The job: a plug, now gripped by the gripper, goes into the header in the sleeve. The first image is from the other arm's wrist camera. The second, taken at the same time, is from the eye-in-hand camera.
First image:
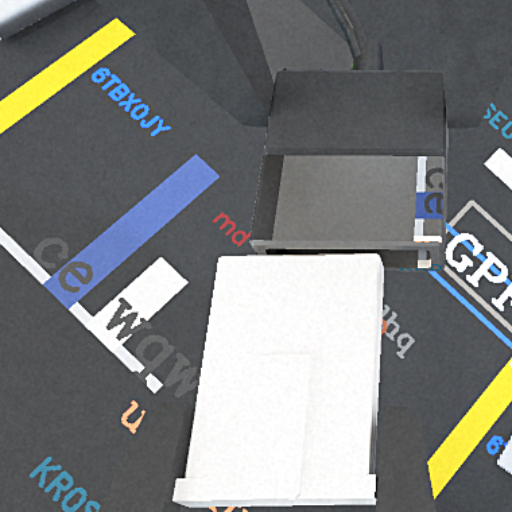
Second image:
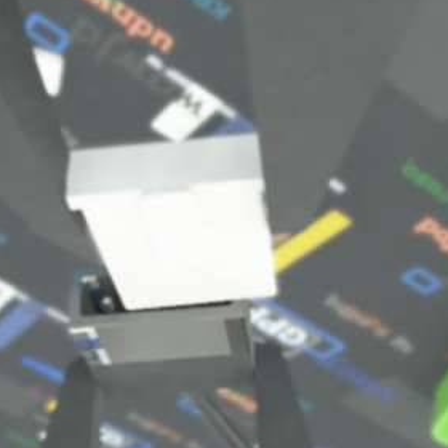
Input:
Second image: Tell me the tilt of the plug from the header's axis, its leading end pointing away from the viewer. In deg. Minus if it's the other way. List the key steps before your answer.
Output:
If it were straight, the plug would be seen about 29° from end-on
It's seen about 29° from end-on
Its tail end leans 29 - 29 = 0°
So: 0
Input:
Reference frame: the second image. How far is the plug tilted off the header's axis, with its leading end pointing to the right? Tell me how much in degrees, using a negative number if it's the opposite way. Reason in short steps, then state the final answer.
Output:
Leading end at (200, 284)
20 mm back along its center line: (174, 194)
If it were straight, that would be at (178, 194)
The difference has a component of 3.3 px to the left
At about 9.75 px/mm, that's 3.3 / 9.75 = 0.3 mm
Its tail end leans asin(0.3 / 20) = 1° that way, so its leading end points to the right
So: 1
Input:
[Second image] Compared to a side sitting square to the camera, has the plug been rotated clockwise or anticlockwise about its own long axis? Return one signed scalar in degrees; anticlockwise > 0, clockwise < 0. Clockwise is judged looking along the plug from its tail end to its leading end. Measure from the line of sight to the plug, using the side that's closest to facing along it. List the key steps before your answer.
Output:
Across its leading end, its midline runs from (125, 292) to (273, 277)
Square to the camera, that would run from (127, 305) to (271, 264)
So it's rolled about 12° clockwise
So: -12
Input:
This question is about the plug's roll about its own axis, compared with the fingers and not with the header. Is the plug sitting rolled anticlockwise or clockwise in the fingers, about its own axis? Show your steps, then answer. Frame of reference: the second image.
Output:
Across its leading end, its midline runs from (125, 292) to (273, 277)
Square in the fingers, that would run from (126, 286) to (274, 283)
So it's rolled about 5° anticlockwise
So: Anticlockwise
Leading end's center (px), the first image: (303, 262)
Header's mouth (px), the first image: (350, 258)
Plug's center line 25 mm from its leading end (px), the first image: (279, 500)
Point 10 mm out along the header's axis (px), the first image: (342, 345)
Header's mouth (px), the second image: (156, 291)
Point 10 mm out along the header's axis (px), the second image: (142, 250)
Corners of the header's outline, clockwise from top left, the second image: (81, 277), (231, 266), (232, 305), (79, 316)
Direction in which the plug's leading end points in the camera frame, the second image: [0.03, 0.49, 0.87]
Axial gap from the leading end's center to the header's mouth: 0.3 mm
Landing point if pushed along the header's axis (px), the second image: (200, 286)
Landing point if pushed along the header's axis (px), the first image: (303, 259)
